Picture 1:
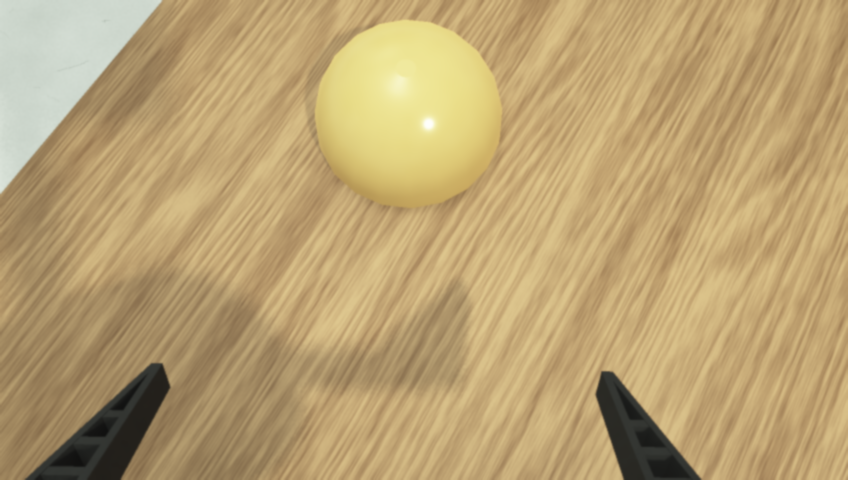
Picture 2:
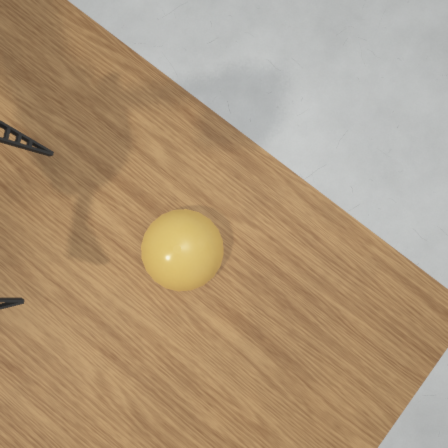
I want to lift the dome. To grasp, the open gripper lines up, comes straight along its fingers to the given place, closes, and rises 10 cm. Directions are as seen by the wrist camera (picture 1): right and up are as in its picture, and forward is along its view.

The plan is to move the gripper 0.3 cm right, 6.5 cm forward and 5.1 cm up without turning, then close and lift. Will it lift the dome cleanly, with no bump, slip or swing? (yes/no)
no

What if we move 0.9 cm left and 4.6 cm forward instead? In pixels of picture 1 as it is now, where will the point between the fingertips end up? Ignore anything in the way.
(365, 341)

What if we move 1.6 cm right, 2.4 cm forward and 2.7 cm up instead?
(445, 262)

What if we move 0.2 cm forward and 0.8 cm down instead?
(382, 409)
